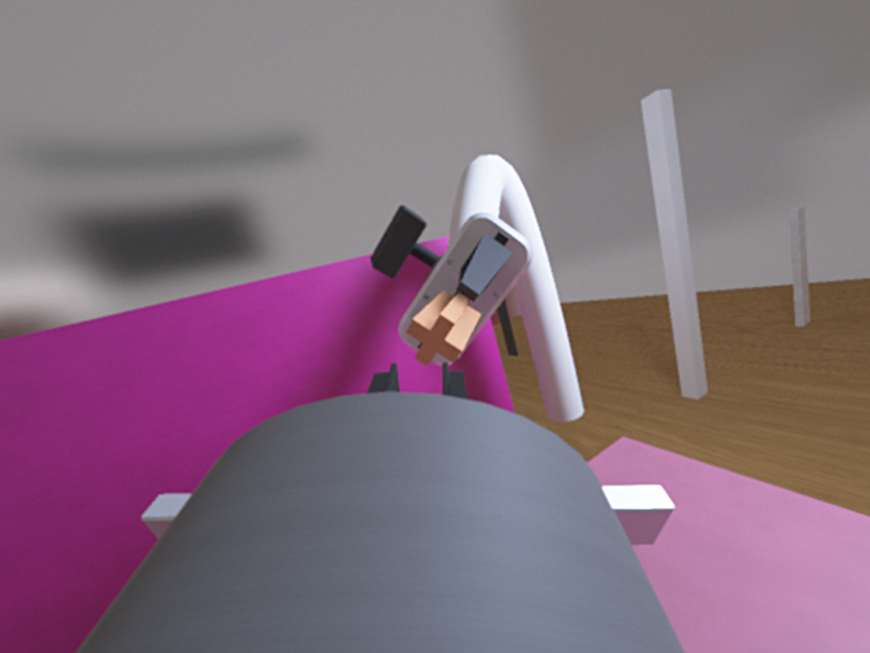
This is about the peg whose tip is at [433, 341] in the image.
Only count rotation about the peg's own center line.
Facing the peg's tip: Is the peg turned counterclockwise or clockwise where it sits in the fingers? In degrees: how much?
3.4° counterclockwise
